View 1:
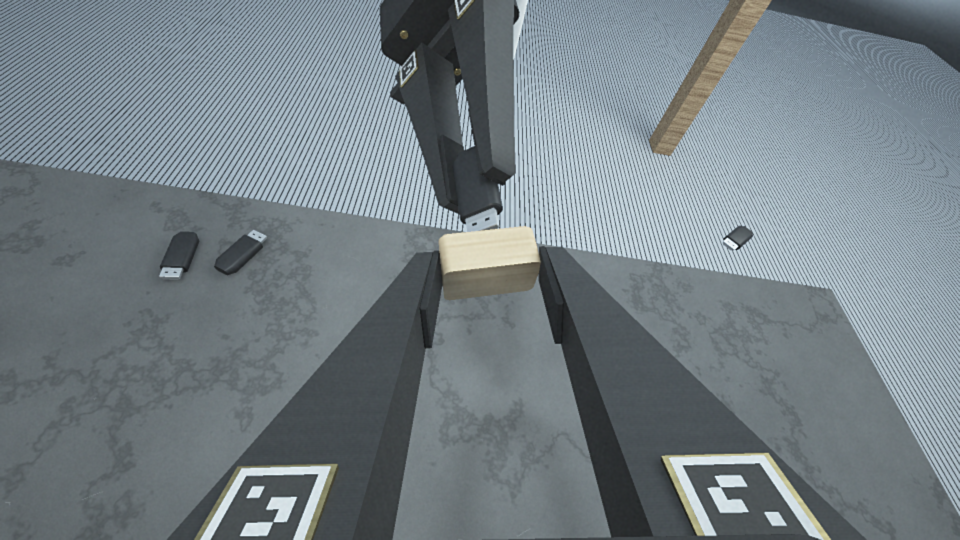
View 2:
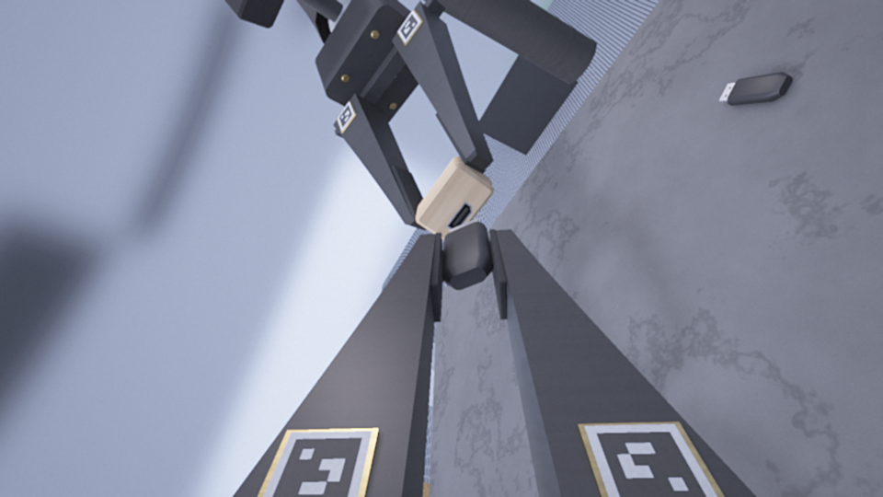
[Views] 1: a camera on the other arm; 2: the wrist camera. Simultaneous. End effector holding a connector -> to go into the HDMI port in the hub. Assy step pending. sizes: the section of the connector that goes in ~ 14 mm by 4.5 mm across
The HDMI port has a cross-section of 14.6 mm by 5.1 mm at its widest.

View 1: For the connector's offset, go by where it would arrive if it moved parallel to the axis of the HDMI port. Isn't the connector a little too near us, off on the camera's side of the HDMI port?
No
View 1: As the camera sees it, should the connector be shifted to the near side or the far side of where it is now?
the near side
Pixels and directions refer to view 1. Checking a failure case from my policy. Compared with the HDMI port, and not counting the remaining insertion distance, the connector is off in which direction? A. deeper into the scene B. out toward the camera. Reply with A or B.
A
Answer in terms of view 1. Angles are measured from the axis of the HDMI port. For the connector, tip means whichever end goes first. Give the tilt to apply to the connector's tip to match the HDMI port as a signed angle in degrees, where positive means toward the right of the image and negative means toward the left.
+2°
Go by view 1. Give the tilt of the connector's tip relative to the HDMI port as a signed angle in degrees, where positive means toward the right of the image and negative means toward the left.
-2°
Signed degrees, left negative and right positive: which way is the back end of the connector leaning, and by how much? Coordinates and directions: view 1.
+2°
